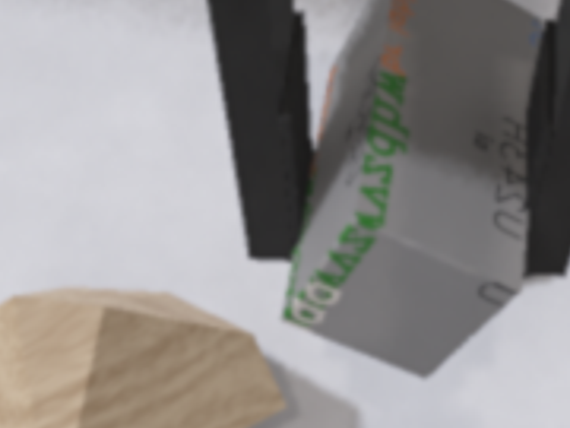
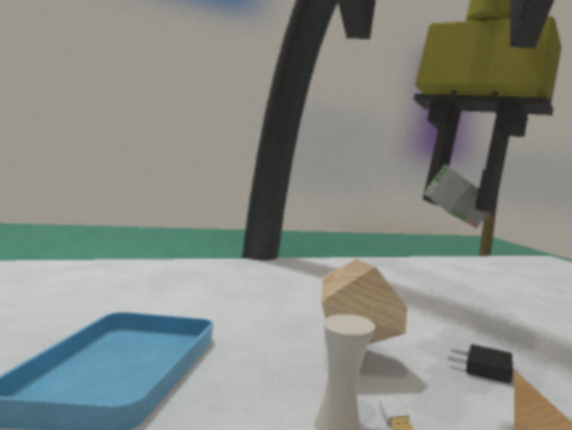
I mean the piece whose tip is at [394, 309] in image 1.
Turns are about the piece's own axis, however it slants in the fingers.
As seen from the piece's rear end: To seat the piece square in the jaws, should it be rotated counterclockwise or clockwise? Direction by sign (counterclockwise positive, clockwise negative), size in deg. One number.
-26.3
